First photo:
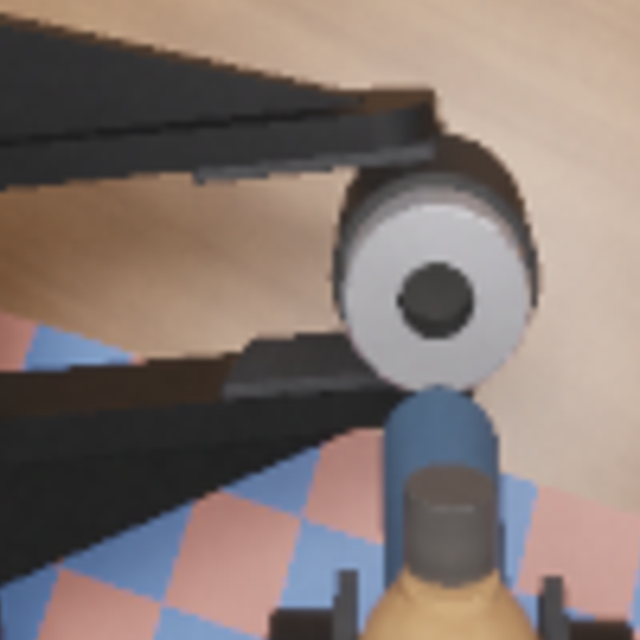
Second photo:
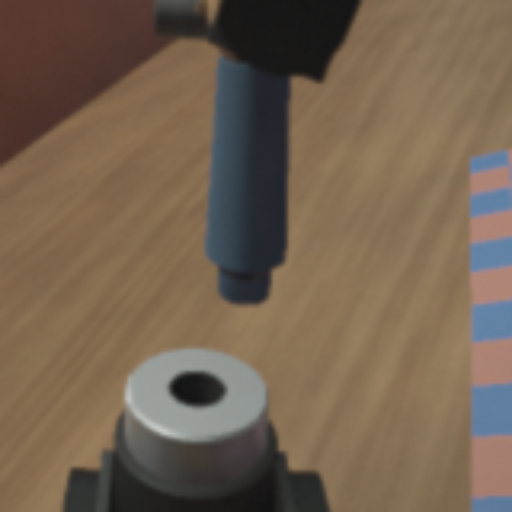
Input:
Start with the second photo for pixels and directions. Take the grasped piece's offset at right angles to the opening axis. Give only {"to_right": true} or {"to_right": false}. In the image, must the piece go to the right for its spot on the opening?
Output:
{"to_right": false}

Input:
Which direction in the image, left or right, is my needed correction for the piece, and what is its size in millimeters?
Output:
Left, 5.4 mm

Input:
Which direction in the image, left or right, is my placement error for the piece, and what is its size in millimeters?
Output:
Right, 5.4 mm
